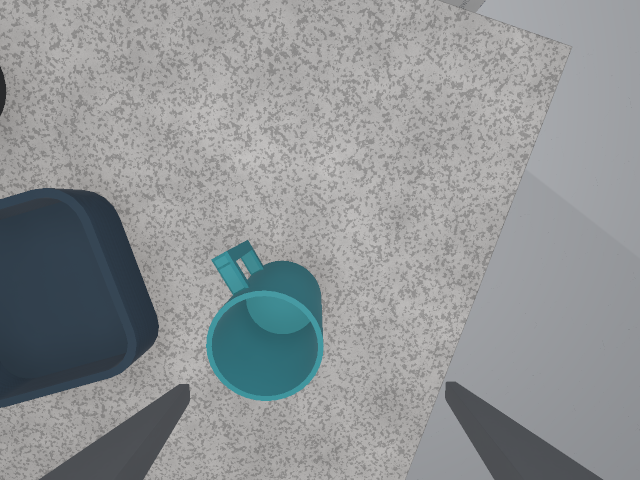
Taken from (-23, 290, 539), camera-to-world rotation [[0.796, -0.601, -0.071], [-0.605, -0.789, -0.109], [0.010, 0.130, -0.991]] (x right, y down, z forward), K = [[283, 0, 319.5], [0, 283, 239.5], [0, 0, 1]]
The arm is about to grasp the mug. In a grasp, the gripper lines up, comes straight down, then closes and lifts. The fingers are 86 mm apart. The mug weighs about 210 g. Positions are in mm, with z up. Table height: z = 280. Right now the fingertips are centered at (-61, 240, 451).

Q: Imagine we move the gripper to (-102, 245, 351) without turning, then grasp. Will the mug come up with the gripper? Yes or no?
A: Yes

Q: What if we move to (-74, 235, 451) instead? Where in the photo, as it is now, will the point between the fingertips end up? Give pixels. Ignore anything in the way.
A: (295, 425)

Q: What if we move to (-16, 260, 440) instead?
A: (383, 259)
